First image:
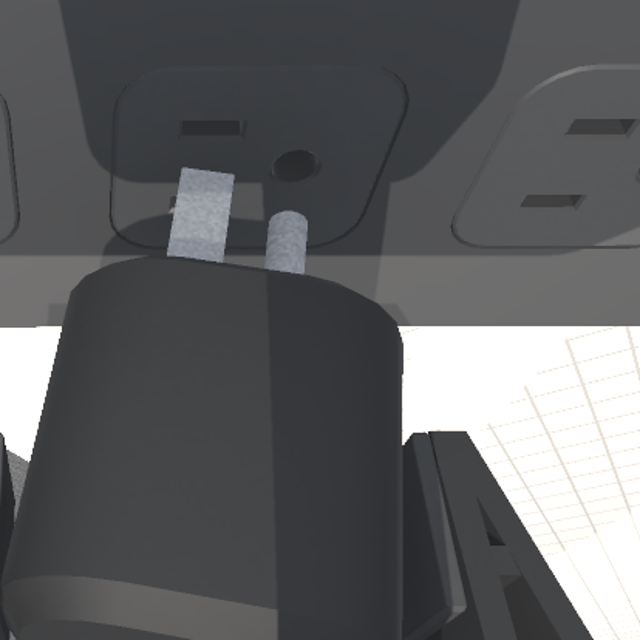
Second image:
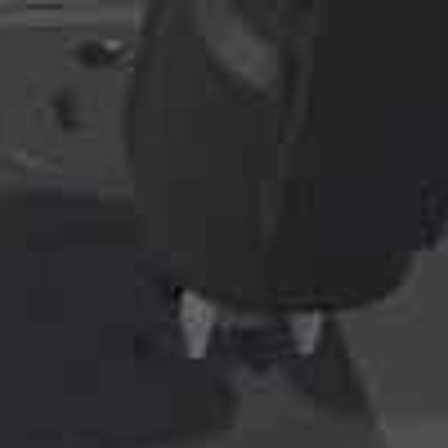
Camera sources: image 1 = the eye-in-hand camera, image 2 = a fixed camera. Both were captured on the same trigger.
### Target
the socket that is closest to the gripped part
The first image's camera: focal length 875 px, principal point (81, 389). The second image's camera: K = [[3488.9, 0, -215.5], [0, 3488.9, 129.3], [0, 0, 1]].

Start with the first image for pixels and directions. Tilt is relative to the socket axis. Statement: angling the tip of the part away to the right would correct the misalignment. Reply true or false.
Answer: false
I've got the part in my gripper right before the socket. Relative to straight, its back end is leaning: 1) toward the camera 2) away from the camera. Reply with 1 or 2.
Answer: 1
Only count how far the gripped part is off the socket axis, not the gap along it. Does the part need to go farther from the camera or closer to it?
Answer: Closer to the camera, by 4.6 mm.
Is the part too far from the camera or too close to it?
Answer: Too far from the camera, by 4.6 mm.
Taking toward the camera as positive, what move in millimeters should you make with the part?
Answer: 4.6 mm
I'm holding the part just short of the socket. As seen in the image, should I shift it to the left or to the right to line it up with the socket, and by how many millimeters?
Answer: To the right, 1.3 mm
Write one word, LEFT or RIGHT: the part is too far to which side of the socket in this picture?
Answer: LEFT
